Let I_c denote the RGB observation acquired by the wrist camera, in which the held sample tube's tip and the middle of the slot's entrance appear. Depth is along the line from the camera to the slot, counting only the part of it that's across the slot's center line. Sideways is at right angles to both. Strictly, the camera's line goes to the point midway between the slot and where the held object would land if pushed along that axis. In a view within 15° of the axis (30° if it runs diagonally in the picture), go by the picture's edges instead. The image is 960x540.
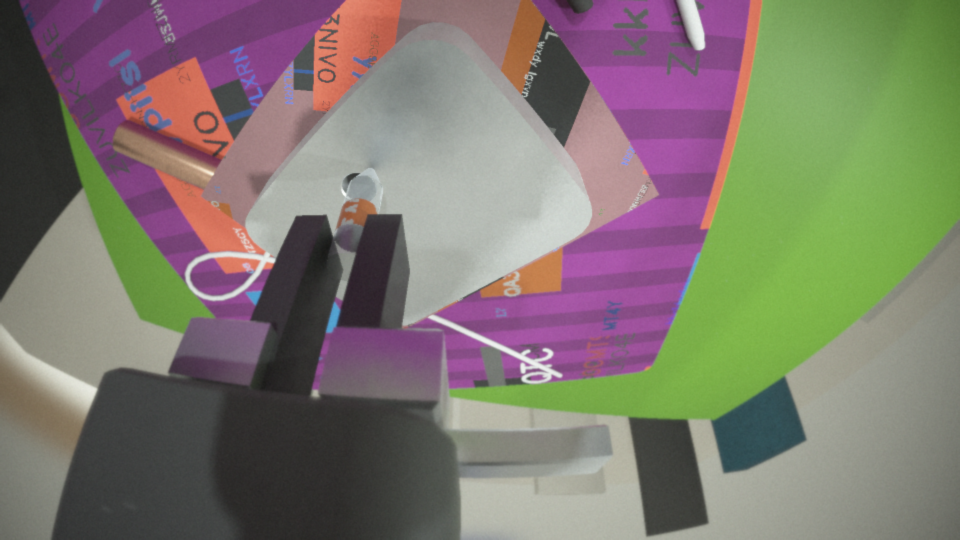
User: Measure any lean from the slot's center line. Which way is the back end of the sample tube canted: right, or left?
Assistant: It's canted right.
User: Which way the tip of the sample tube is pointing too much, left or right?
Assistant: It points too much to the left.
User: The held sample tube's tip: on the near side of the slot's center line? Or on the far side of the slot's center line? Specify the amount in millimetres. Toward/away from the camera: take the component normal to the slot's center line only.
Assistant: near side, 8.3 mm
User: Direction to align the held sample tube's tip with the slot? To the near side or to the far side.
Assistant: far side
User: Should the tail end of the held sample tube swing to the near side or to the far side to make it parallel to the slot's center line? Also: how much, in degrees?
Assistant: 0°
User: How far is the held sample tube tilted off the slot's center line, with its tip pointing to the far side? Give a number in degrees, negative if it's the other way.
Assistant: 0
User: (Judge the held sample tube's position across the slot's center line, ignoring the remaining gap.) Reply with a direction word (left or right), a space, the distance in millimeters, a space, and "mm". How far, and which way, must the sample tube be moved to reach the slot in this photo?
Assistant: left 1.6 mm
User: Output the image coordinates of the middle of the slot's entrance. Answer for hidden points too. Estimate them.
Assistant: (358, 188)
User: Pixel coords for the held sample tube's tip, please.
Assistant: (370, 171)
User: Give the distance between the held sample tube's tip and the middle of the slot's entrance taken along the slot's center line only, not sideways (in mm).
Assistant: 1.2 mm
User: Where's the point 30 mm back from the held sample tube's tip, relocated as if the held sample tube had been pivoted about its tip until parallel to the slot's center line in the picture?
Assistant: (345, 244)
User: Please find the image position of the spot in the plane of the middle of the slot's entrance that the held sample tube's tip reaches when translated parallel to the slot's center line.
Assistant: (371, 168)
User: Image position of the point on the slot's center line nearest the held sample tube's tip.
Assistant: (357, 190)
